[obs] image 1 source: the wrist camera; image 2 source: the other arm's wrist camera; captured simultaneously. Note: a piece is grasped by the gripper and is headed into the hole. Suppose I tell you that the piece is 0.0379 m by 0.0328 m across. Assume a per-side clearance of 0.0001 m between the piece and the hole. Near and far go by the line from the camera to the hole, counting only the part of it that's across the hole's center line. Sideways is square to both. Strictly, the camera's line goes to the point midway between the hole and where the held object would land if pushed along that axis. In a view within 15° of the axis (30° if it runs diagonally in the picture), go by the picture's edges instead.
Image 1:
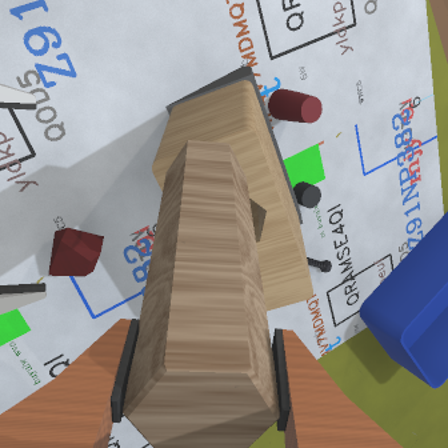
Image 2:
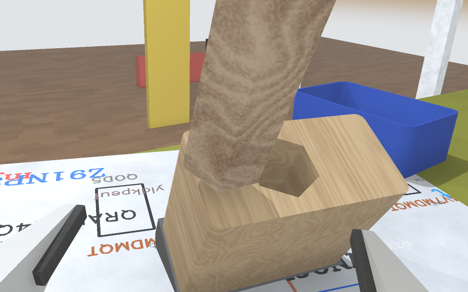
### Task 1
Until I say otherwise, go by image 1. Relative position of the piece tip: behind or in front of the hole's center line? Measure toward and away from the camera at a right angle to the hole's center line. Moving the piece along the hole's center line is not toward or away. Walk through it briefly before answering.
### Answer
Image 1: leading end at (206, 173), hole at (232, 221)
Image 2: leading end at (222, 160), hole at (282, 164)
Let g be the gap along the axis, d the offset away from image 1's camera, and s the offset to the right in image 1
s ≈ -14.5 mm
In image 1 it looks -22.4 mm out along the axis: 0.49 g + 0.87 d + 0.05 s = -22.4
In image 2 it looks -24.2 mm across the axis (right is positive): 0.94 d - 0.35 s = -24.2
Solving: g = 11.1 mm, d = -31.1 mm
Answer: in front
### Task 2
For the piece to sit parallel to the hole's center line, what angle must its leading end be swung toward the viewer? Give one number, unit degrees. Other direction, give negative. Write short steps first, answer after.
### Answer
Leading end at (206, 173)
50 mm back along its center line: (206, 224)
If it were straight, that would be at (200, 226)
The difference has a component of 2.5 px toward the viewer
At about 2.2 px/mm, that's 2.5 / 2.2 = 1.1 mm
Its tail end leans asin(1.1 / 50) = 1° that way, so its leading end points away from the viewer
Answer: +1
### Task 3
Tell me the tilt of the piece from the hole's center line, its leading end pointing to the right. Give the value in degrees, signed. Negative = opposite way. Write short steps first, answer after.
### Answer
Leading end at (206, 173)
50 mm back along its center line: (206, 224)
If it were straight, that would be at (200, 226)
The difference has a component of 5.9 px to the right
At about 2.55 px/mm, that's 5.9 / 2.55 = 2.3 mm
Its tail end leans asin(2.3 / 50) = 3° that way, so its leading end points to the left
Answer: -3
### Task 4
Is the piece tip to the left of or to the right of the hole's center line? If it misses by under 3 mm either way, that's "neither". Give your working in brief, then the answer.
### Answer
Leading end at (206, 173), hole at (232, 221)
Gap along the axis ≈ 11.0 mm
Pushed straight in, it lands at (207, 164)
Its miss has a component of 28.4 px to the left
Scale that way ≈ 1.96 px/mm
Offset = 28.4 / 1.96 = 14.5 mm
Answer: left
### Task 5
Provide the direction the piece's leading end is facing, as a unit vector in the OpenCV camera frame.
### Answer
[-0.07, -0.53, 0.84]
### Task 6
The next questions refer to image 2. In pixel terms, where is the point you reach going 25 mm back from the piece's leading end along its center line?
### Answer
(234, 119)
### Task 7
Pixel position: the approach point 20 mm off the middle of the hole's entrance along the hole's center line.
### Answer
(297, 138)
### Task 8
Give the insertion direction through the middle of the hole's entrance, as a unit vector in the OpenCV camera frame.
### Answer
[-0.23, 0.62, 0.75]
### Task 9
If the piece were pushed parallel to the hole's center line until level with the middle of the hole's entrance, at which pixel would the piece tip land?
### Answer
(217, 174)
